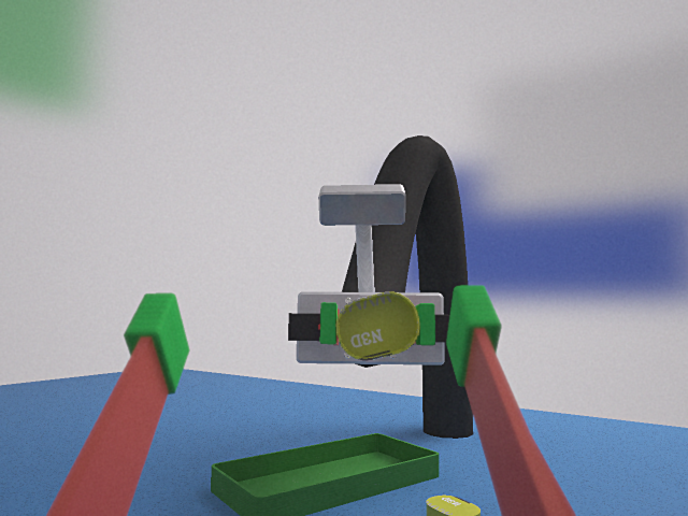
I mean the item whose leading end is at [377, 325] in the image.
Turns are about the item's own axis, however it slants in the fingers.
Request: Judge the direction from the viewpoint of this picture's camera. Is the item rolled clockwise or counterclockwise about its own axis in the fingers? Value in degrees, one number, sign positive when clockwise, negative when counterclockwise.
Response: -14.5

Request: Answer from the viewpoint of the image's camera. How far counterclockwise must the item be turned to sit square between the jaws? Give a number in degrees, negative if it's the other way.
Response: -14.5

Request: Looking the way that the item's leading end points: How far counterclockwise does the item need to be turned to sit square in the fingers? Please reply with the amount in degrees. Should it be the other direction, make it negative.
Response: 14.5

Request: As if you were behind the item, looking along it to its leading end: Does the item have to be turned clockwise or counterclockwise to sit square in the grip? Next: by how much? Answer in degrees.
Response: counterclockwise, 14.5°
